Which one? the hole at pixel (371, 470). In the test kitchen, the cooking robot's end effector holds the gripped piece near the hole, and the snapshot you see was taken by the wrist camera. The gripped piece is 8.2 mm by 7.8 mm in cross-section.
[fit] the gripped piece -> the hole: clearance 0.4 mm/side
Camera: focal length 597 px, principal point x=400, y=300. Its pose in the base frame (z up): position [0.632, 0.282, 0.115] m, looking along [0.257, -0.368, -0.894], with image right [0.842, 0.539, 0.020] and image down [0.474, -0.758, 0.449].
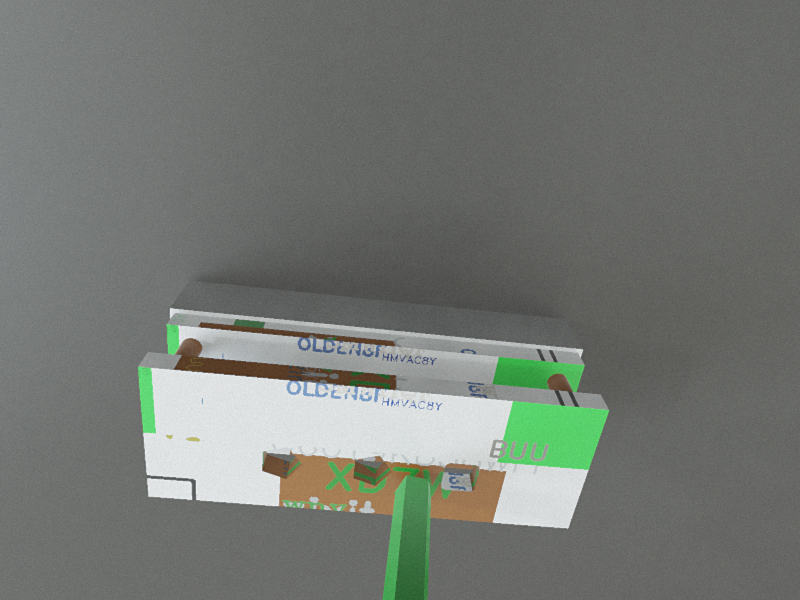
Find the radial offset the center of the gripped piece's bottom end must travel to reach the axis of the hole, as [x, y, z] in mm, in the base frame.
[-10.0, -2.4, 0.0]

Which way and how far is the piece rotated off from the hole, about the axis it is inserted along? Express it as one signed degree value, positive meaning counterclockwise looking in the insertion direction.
-21.7°

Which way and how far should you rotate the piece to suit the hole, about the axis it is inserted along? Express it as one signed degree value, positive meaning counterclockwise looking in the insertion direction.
+21.7°

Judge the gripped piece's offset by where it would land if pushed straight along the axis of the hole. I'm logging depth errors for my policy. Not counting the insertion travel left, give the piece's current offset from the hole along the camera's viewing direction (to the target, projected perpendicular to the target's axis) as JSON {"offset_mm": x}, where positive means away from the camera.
{"offset_mm": 3.4}

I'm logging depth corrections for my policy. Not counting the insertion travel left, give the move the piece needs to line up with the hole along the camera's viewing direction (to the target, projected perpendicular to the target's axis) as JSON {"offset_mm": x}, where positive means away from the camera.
{"offset_mm": -3.4}

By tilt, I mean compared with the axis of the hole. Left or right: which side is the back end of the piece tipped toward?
Left

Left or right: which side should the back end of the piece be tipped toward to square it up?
Right

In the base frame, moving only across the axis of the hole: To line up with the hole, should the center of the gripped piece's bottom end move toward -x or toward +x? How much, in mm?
10.0 mm -x

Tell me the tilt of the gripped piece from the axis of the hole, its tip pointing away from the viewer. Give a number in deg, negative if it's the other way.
5.2

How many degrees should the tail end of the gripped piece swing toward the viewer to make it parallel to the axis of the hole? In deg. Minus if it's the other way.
-5.2

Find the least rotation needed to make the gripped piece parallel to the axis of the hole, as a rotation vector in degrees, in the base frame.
[2, 7, 0]

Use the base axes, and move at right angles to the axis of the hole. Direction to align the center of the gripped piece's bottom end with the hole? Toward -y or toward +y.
-y
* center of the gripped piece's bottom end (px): x=414, y=489
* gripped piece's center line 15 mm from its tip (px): x=410, y=538
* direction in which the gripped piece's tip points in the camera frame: [0.07, -0.36, 0.93]
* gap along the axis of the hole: 2.8 mm
